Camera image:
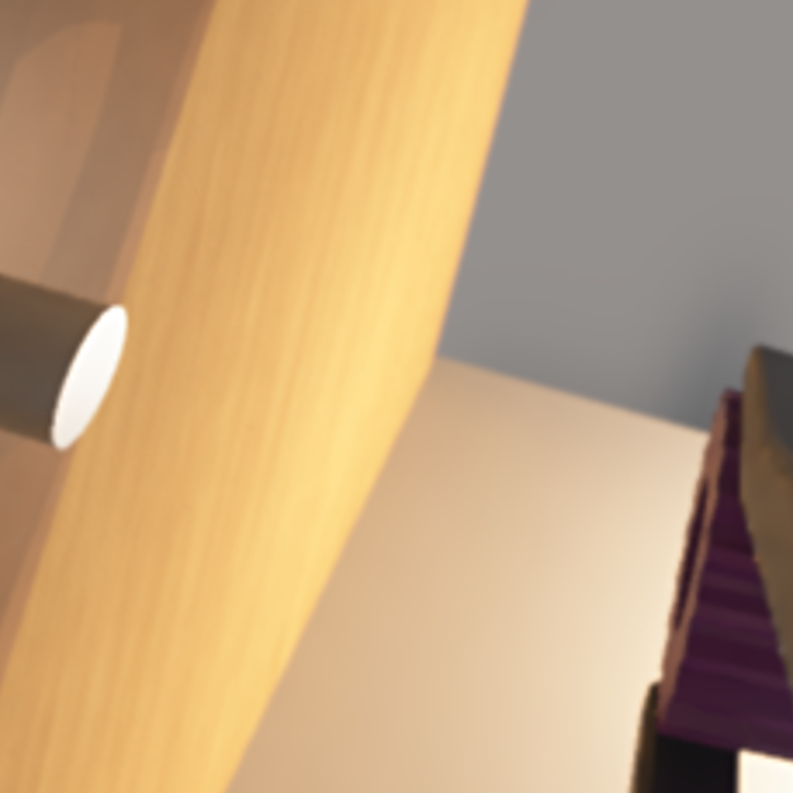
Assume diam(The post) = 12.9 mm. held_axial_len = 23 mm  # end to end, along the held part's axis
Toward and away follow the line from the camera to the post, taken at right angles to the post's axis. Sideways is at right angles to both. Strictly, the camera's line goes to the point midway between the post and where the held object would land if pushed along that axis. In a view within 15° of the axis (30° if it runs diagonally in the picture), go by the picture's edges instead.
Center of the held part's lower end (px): [692, 552]
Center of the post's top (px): [90, 376]
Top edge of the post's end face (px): [119, 308]
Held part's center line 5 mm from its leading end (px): [743, 564]
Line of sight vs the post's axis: 74°
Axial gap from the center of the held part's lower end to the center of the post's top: 59.2 mm
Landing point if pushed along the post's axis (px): [90, 376]
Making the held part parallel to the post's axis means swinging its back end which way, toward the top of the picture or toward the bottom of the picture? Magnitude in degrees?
Down, 3°
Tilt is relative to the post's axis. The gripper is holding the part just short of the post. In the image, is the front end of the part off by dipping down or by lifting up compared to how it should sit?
down
